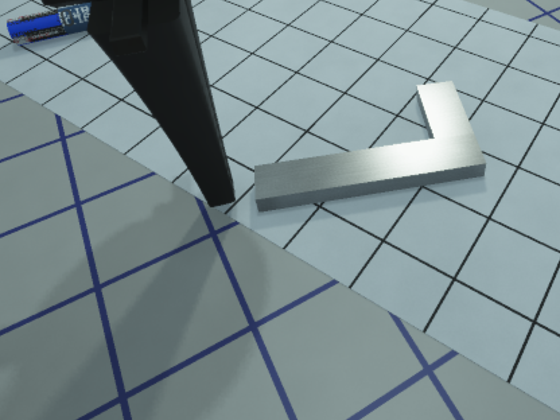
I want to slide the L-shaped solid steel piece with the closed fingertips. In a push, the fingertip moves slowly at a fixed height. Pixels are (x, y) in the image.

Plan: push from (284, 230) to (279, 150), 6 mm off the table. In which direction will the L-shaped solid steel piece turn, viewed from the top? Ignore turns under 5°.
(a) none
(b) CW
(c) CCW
b
